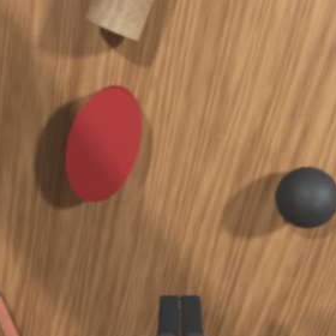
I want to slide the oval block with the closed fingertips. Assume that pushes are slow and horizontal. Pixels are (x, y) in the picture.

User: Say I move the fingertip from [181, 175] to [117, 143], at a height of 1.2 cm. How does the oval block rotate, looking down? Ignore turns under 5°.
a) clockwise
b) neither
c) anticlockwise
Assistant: c
